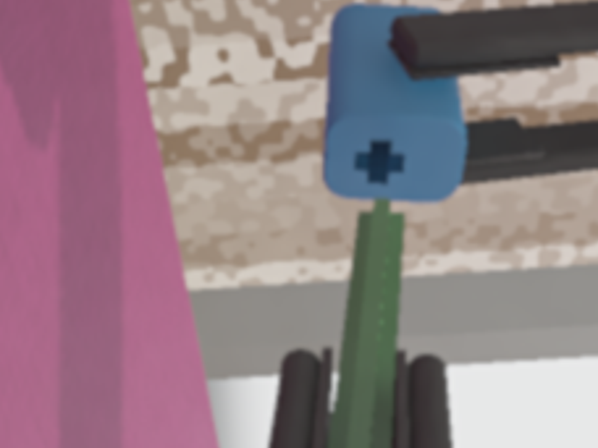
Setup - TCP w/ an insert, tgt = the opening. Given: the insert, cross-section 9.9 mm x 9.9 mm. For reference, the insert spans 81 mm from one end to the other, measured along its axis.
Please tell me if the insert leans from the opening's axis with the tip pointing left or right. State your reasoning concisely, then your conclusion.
Tip at [381, 219]
50 mm back along its center line: [367, 363]
If it were straight, that would be at [384, 377]
The difference has a component of 16.5 px left
At about 5.7 px/mm, that's 16.5 / 5.7 = 2.9 mm
Its tail end leans asin(2.9 / 50) = 3° that way, so its tip points right
Answer: Right
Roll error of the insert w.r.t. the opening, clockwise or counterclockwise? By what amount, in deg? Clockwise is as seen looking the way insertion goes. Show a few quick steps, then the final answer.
Across its tip, its midline runs from [358, 217] to [405, 220]
Matched to the opening, that would run from [358, 217] to [405, 221]
So it's rolled about 2° counterclockwise
Answer: Counterclockwise, 2 degrees
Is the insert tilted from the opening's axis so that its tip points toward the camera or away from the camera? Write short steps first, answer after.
If it were straight, the insert would be seen about 34° from end-on
It's seen about 30° from end-on
Its tail end leans 34 - 30 = 4° toward the camera, so its tip points away from the camera
Answer: Away
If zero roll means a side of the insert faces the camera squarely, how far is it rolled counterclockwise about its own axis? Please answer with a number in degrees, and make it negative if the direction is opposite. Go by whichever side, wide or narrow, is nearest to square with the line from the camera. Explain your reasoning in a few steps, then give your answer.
Across its tip, its midline runs from [358, 217] to [405, 220]
Square to the camera, that would run from [358, 217] to [405, 221]
So it's rolled about 2° counterclockwise
Answer: 2
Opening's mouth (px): [379, 162]
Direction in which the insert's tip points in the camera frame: [0.10, -0.63, 0.77]
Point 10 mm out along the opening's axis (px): [379, 186]
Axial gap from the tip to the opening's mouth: 25.0 mm
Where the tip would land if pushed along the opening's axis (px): [380, 156]
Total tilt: 5 degrees
